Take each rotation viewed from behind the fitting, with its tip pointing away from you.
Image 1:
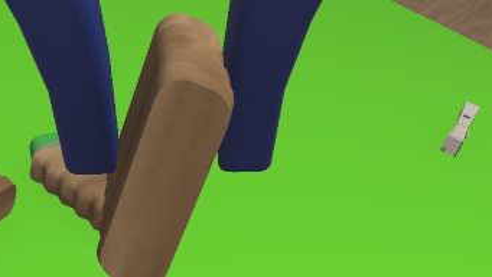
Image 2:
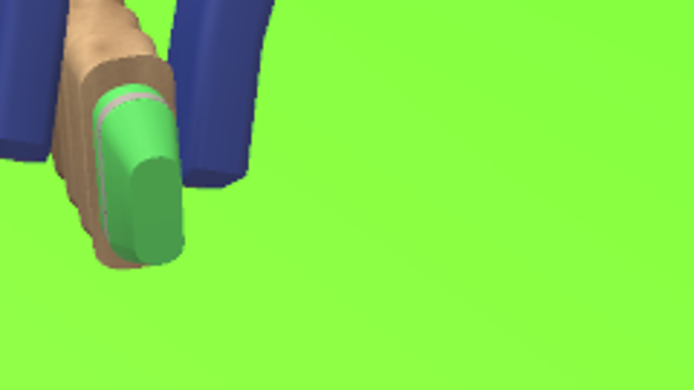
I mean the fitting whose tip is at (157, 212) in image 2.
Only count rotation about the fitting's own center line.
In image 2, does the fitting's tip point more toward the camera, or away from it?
Toward

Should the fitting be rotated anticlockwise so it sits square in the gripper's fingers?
Yes

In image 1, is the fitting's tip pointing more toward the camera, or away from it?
Away
